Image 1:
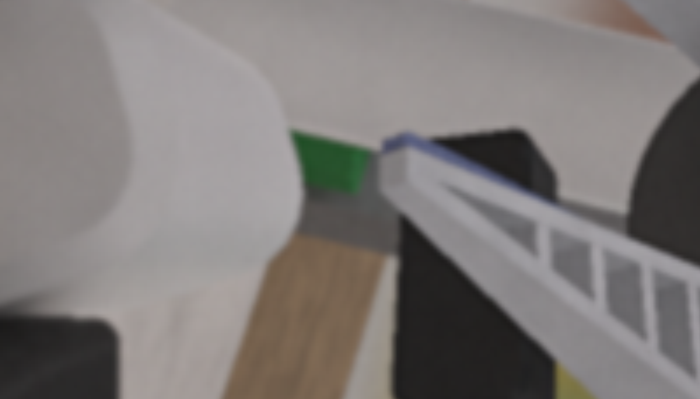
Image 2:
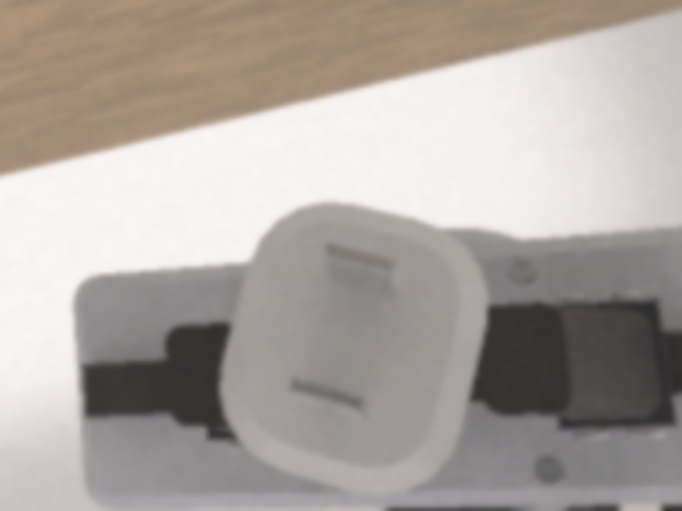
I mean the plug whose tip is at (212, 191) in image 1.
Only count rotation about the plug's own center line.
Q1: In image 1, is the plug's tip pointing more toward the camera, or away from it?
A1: Away
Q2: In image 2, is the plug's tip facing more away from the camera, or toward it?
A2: Toward
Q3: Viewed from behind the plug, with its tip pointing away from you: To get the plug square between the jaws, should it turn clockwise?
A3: Yes
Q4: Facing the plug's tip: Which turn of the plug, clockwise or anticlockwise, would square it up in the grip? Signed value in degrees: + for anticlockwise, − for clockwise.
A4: 19
